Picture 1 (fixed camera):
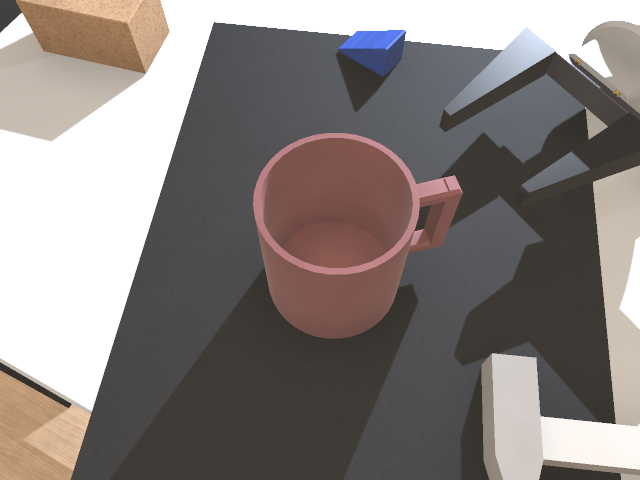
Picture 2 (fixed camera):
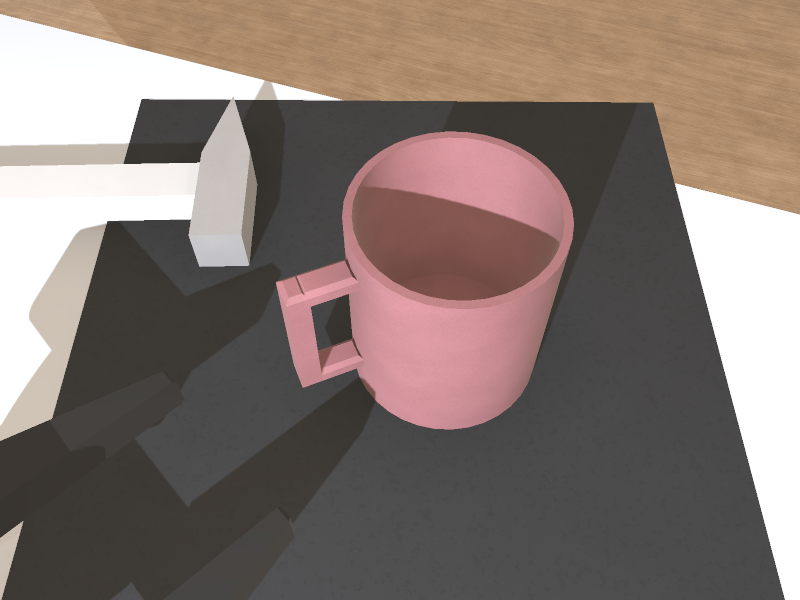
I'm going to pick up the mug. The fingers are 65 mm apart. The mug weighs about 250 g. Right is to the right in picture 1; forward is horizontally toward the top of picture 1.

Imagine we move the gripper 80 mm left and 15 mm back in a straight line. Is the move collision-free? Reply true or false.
false
